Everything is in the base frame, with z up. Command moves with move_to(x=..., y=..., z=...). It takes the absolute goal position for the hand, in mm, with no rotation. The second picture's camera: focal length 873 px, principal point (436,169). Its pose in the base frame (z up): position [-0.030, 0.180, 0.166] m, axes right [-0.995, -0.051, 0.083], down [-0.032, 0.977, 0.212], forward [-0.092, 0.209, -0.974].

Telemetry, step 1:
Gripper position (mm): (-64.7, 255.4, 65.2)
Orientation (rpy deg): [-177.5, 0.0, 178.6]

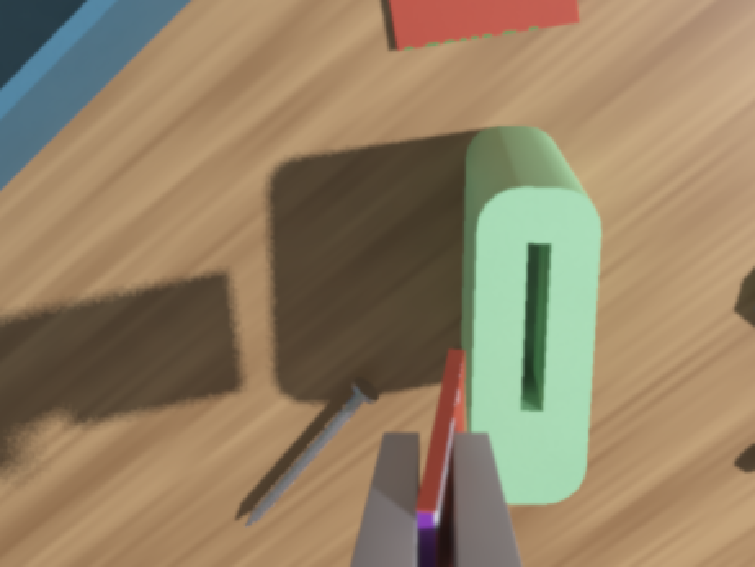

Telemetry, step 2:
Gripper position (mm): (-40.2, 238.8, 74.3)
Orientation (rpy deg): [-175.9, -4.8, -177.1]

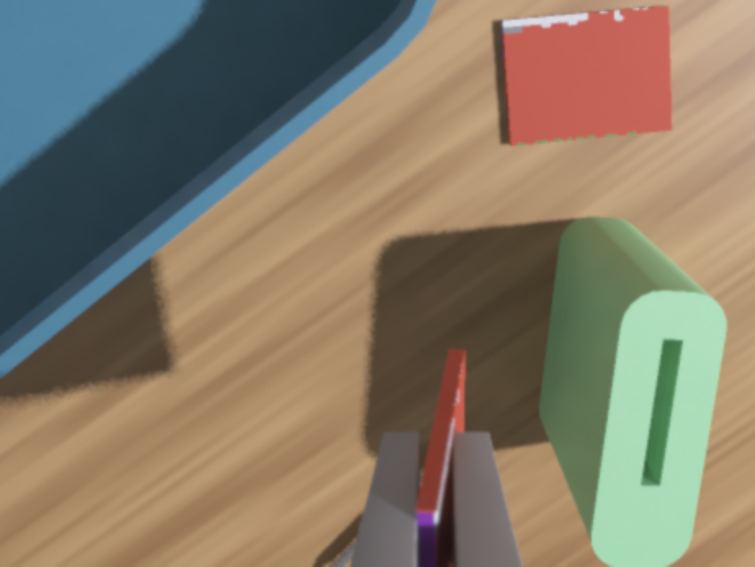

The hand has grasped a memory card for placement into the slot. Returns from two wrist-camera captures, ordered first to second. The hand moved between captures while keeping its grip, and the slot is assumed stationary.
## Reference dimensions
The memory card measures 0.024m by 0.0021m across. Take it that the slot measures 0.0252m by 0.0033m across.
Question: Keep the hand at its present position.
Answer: move_to(x=-40.2, y=238.8, z=74.3)

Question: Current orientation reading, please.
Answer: [-175.9, -4.8, -177.1]
